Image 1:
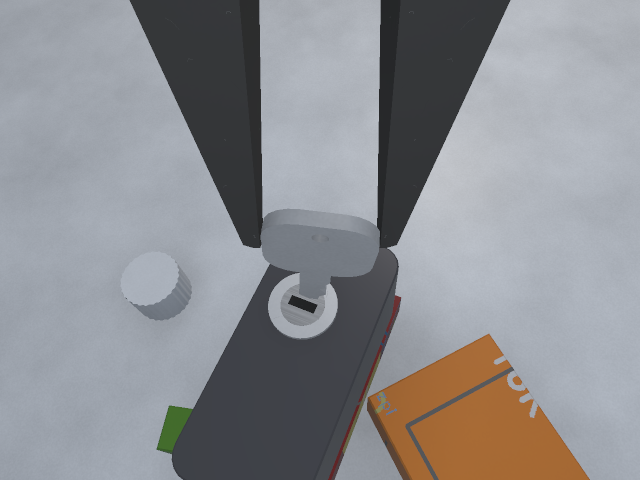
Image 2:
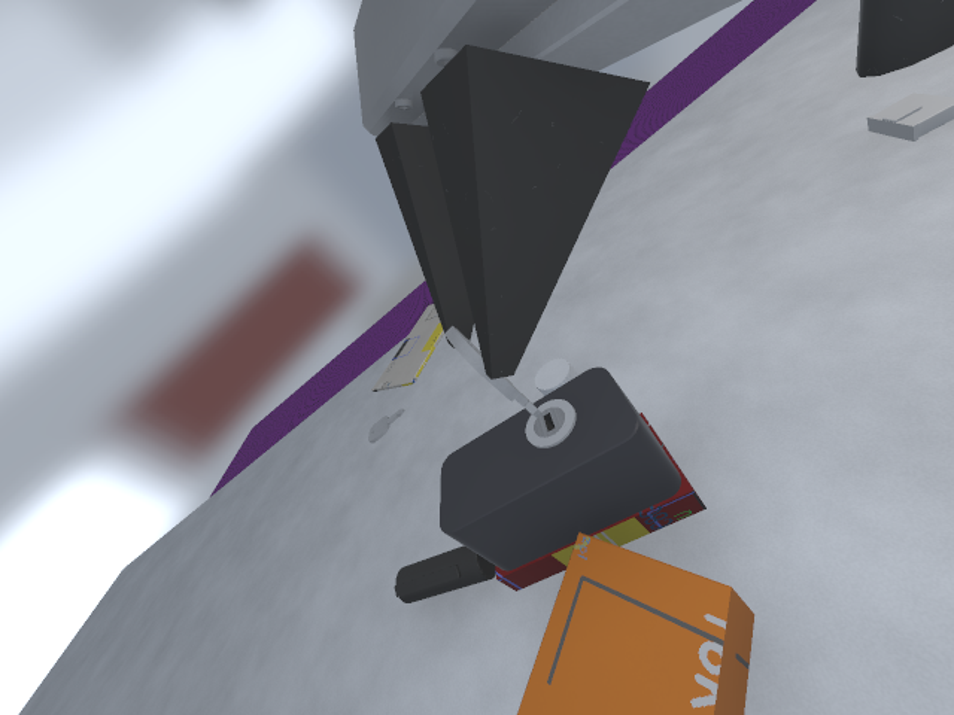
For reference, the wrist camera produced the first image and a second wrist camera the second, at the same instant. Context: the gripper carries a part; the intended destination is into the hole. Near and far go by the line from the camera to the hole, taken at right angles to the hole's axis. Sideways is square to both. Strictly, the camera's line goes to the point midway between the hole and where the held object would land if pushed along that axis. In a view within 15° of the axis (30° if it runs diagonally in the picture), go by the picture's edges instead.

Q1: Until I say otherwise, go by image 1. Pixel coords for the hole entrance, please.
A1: x=302, y=304
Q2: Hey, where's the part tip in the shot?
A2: x=313, y=294
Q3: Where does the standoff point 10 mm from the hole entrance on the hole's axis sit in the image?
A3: x=299, y=292
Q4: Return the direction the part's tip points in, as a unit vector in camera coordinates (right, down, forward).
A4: [-0.05, 0.43, 0.90]
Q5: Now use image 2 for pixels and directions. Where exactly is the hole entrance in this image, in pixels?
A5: x=549, y=421
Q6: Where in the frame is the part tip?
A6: x=536, y=413
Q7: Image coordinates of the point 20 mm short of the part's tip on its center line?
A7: x=508, y=386
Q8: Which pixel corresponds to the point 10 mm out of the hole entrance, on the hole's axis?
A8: x=535, y=408
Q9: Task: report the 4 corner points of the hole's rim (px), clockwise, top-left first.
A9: x=543, y=416, x=549, y=412, x=555, y=427, x=548, y=432
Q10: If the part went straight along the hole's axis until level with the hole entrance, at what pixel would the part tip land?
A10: x=552, y=429
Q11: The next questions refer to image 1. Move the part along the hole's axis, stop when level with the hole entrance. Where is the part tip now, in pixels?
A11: x=317, y=308
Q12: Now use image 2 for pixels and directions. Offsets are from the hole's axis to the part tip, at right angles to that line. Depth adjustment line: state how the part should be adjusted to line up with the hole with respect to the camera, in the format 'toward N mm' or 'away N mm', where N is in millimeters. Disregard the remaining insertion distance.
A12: away 4.8 mm
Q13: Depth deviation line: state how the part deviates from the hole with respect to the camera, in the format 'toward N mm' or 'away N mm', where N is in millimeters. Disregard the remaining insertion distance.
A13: toward 4.8 mm
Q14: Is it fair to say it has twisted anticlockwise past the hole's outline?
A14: Yes
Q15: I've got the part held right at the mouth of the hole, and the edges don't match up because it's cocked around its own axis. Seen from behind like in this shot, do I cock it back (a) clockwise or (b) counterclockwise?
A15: a
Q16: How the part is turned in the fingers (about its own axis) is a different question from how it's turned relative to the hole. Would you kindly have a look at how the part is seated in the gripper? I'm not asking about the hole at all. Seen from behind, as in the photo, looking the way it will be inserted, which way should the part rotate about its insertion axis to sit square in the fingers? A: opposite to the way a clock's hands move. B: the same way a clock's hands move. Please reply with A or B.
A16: A
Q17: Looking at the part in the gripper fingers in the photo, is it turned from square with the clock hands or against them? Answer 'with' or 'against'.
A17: with
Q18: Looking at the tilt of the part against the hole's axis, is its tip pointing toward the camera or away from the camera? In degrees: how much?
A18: 8° away
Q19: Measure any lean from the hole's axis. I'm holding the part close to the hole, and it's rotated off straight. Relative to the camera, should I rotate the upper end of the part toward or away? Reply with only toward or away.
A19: away
